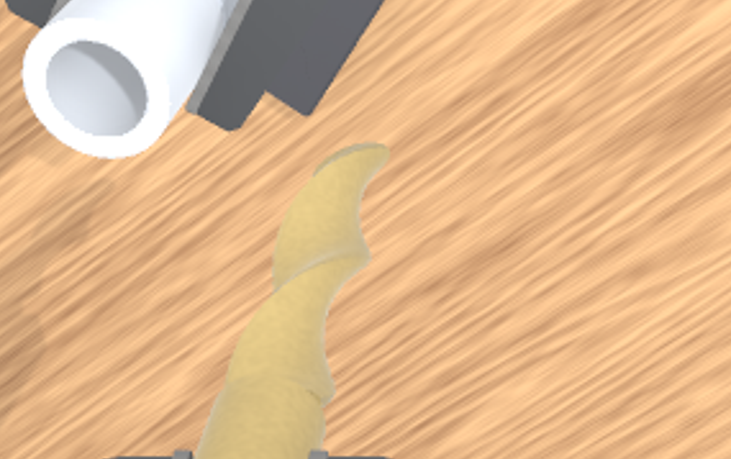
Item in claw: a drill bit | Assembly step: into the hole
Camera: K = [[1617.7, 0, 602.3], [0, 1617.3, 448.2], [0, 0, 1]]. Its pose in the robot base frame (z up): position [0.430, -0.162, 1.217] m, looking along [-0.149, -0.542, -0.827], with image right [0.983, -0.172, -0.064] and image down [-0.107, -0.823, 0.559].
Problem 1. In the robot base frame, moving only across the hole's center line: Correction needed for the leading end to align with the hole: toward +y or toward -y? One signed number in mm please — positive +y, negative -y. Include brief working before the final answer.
Move to the right ≈ -28.6 mm, along [0.98, -0.17, 0.02]
Move toward the bottom of the picture ≈ -3.5 mm, along [-0.17, -0.98, -0.03]
y: -28.6 × -0.17 + -3.5 × -0.98 = 8.3 mm
=> 8.3

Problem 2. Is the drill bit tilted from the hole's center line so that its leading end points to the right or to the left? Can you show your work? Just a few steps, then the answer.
Leading end at [350, 165]
30 mm back along its center line: [301, 321]
If it were straight, that would be at [277, 320]
The difference has a component of 23.5 px to the right
At about 11.44 px/mm, that's 23.5 / 11.44 = 2.1 mm
Its tail end leans asin(2.1 / 30) = 4° that way, so its leading end points to the left
=> left

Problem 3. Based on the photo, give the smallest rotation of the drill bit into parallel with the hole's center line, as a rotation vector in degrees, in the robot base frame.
[-1, -4, 0]

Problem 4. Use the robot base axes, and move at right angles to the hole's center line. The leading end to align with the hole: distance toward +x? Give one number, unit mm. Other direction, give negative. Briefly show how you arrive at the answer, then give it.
Move to the right ≈ -28.6 mm, along [0.98, -0.17, 0.02]
Move toward the bottom of the picture ≈ -3.5 mm, along [-0.17, -0.98, -0.03]
x: -28.6 × 0.98 + -3.5 × -0.17 = -27.4 mm
=> -27.4

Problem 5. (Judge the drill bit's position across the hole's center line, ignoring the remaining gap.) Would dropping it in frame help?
No

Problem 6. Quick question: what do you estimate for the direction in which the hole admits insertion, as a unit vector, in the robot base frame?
[0.03, 0.03, -1.00]

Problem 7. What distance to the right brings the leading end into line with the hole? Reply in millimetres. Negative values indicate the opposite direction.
-28.6

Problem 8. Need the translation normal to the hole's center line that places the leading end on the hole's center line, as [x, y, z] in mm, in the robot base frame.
[-27.5, 8.5, -0.5]

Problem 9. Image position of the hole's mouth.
[94, 91]

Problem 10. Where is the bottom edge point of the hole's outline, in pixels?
[104, 139]

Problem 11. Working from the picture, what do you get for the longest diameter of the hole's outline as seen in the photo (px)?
110 px

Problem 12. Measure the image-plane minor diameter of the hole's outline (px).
87 px

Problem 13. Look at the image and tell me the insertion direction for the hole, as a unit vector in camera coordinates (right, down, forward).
[0.09, -0.58, 0.81]

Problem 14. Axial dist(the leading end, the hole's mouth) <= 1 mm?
no

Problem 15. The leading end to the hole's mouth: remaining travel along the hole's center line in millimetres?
7.8 mm

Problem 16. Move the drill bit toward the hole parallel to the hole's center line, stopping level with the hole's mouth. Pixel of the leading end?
[366, 132]
